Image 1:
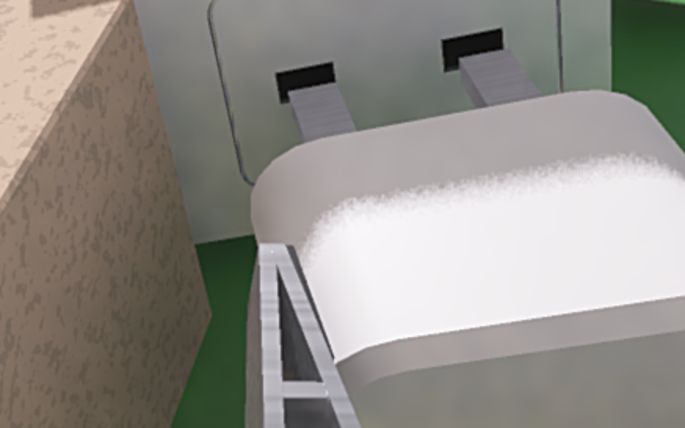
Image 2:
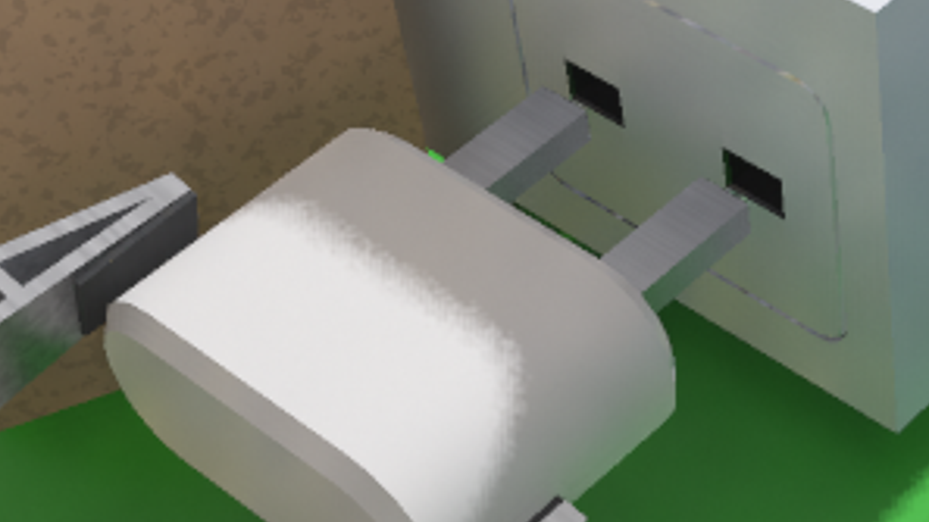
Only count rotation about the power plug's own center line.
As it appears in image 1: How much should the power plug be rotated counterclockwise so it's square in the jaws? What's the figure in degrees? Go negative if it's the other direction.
-16.6
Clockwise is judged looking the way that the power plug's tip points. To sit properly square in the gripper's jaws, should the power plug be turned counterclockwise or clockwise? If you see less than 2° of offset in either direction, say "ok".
Clockwise
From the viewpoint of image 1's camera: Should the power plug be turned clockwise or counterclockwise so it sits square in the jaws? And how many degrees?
Clockwise, 16.6°
